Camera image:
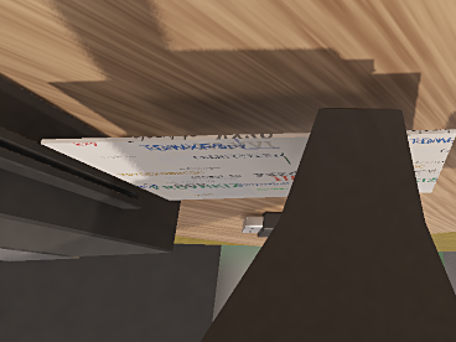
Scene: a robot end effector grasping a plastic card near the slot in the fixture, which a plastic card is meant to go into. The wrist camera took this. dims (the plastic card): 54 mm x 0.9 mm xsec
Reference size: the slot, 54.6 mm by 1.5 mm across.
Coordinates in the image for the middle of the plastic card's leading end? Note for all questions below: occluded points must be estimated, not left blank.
(119, 176)
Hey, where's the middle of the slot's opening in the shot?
(81, 174)
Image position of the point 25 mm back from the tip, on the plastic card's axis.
(214, 174)
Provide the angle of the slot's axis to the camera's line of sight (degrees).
55
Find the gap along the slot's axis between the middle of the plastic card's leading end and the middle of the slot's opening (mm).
9.2
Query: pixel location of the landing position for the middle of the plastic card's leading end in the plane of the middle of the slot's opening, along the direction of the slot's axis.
(83, 177)
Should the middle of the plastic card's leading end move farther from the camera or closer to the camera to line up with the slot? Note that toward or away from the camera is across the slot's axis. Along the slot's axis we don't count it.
Closer
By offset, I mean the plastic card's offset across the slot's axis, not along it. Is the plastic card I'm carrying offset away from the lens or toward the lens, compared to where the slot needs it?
It's offset away from the lens.
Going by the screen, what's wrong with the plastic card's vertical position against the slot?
It's low
